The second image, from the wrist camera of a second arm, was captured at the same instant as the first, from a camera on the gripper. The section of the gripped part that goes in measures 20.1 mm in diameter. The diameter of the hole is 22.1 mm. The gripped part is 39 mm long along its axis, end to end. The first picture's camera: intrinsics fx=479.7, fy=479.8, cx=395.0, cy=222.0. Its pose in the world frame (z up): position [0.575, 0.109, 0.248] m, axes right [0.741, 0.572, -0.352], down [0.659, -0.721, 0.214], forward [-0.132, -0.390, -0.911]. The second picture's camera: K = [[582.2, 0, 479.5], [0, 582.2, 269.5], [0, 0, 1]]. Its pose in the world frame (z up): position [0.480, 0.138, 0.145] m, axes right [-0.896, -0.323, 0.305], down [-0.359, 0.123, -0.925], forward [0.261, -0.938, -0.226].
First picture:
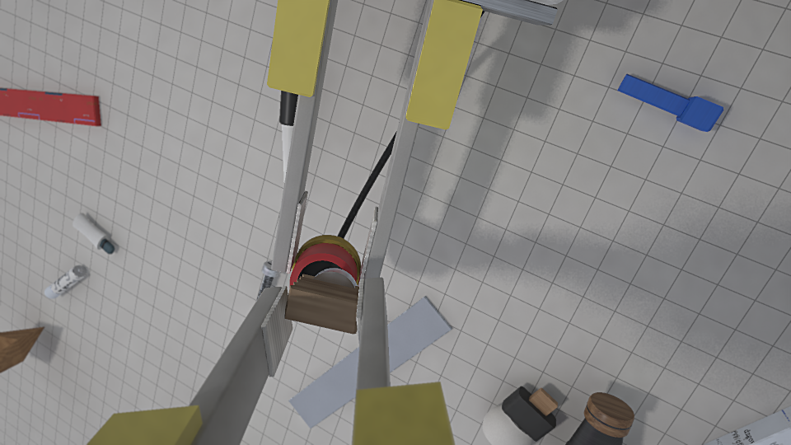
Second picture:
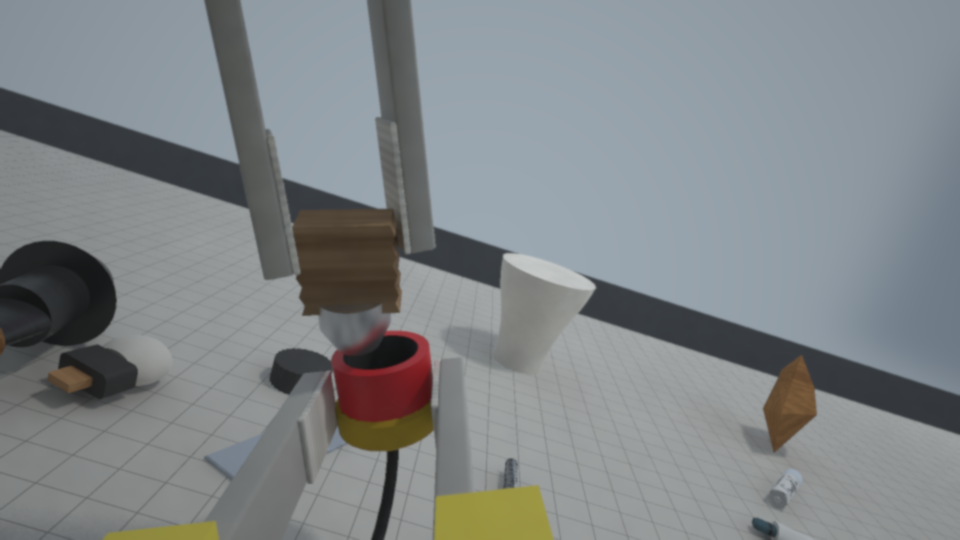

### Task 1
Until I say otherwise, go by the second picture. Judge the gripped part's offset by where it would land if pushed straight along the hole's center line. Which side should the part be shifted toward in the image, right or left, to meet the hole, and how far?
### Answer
Right, 6.0 mm

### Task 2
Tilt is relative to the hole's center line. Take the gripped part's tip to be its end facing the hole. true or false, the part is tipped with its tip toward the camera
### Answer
false

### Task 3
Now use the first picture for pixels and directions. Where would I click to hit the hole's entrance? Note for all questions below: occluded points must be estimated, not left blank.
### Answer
(322, 284)

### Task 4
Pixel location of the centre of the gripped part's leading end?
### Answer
(335, 288)

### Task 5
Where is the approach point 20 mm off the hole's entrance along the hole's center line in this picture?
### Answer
(317, 304)

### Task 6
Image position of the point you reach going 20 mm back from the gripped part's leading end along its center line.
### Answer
(329, 299)

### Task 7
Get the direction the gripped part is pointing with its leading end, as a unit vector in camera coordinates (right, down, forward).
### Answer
[0.00, -0.06, 1.00]

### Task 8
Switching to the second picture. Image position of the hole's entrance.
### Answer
(380, 351)

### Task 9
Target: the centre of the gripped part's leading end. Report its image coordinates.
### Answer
(358, 342)

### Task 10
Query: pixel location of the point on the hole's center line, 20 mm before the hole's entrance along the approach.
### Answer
(371, 287)

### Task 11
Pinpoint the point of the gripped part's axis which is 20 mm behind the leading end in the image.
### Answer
(351, 282)

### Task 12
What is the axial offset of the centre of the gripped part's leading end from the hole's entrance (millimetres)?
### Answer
4.2

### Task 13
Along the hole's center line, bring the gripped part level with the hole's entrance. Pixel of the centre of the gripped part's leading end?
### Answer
(360, 355)

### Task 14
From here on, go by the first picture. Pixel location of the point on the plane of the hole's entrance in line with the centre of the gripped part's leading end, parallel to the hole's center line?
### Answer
(336, 284)
